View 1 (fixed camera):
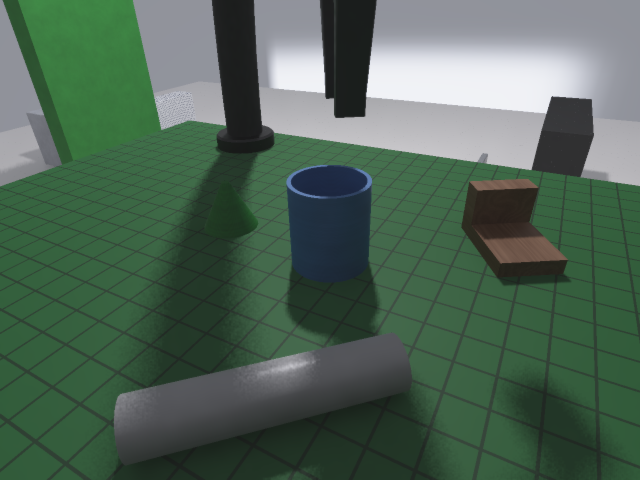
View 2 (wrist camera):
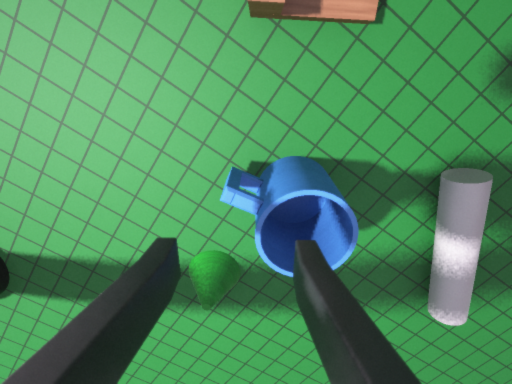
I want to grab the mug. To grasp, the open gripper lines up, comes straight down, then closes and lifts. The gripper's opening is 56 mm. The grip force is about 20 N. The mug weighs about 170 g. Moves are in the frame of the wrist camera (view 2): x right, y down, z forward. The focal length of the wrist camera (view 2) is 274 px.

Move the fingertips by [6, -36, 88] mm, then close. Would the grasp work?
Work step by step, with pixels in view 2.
Open fingertips: [216, 186] and [285, 187]
Their height above the table: 30 mm
Way in: clear.
The fingers overlap it by 47 mm from their tips.
Width at the pads: 42 mm
Once gripped, the pads press on it about 10° from head-on.
Weight: about 170 g
Center of mass: [291, 204], 34 mm horizontally from the middle of where it's gripped
The pads can hold that.
Answer: Yes
